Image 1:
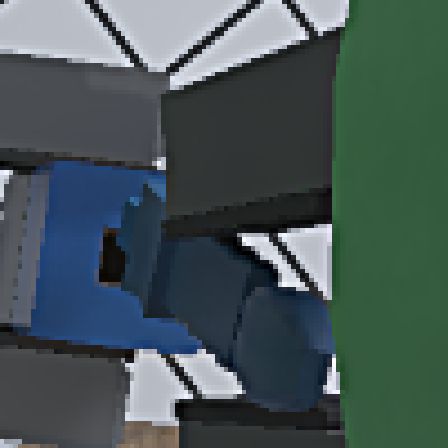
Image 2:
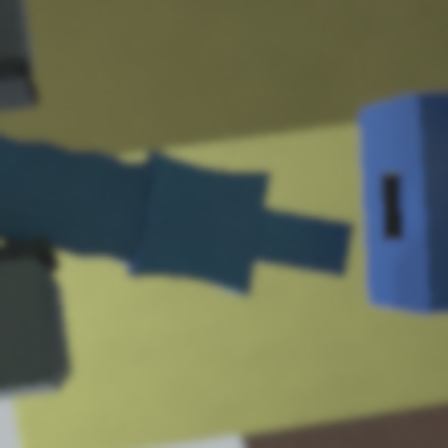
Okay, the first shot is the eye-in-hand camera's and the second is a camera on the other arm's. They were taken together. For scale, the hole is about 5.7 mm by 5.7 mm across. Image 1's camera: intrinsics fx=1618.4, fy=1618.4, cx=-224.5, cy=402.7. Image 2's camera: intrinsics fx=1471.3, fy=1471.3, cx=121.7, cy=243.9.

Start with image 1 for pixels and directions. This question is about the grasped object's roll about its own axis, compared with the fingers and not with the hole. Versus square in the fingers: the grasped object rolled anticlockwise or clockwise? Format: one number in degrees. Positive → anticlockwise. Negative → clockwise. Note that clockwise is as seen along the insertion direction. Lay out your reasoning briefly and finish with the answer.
Across its tip, its midline runs from (139, 246) to (149, 199)
Square in the fingers, that would run from (144, 246) to (144, 199)
So it's rolled about 12° clockwise
Answer: -12
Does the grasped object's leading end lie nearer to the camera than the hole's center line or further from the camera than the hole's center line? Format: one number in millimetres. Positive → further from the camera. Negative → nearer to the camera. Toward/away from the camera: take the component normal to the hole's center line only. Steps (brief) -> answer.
Image 1: tip at (144, 223), hole at (127, 259)
Image 2: tip at (342, 249), hole at (391, 205)
Let g be the gap along the axis, d the offset away from image 1's camera, and s the offset downward in image 1
s ≈ -3.8 mm
In image 1 it looks 1.6 mm out along the axis: 0.28 g + 0.96 d + 0.04 s = 1.6
In image 2 it looks 4.6 mm out along the axis: 0.96 g + 0.28 d + 0.04 s = 4.6
Solving: g = 4.8 mm, d = 0.4 mm
Answer: +0.4
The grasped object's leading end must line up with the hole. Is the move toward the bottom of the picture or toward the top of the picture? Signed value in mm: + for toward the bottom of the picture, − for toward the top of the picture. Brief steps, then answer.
Tip at (144, 223), hole at (127, 259)
Gap along the axis ≈ 4.9 mm
Pushed straight in, it lands at (130, 224)
Its miss has a component of 35.1 px toward the top of the picture
Scale that way ≈ 9.29 px/mm
Offset = 35.1 / 9.29 = 3.8 mm
Answer: +3.8
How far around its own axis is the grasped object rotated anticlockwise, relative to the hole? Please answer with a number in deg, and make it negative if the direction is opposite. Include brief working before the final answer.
Across its tip, its midline runs from (139, 246) to (149, 199)
Matched to the hole, that would run from (139, 246) to (148, 199)
So it's rolled about 1° clockwise
Answer: -1
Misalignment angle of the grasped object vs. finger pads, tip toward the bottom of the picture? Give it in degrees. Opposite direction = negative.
-16
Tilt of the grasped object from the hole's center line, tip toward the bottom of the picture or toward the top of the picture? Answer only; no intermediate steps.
up
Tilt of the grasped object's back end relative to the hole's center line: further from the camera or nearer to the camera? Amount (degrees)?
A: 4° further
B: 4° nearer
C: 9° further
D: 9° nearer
B
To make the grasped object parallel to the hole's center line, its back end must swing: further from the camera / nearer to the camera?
further
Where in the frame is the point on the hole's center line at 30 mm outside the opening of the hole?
(221, 259)
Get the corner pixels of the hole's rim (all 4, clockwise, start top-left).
(105, 229), (156, 236), (149, 288), (98, 282)
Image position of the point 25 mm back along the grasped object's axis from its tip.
(205, 278)
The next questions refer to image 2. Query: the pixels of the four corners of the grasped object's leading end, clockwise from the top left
(339, 222), (355, 223), (345, 277), (330, 275)
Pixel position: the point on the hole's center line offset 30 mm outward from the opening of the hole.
(66, 222)
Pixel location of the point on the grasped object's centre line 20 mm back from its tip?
(129, 211)
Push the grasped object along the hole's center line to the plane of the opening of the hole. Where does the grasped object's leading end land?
(394, 246)
